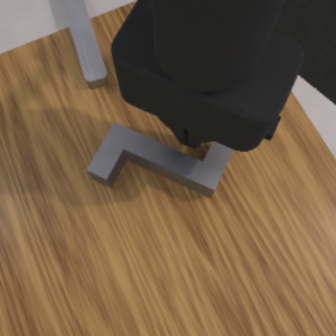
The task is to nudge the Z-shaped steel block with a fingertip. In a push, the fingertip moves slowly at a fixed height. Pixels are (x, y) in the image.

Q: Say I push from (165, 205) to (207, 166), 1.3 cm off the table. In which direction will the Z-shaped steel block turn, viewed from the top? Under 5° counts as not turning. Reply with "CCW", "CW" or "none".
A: CCW
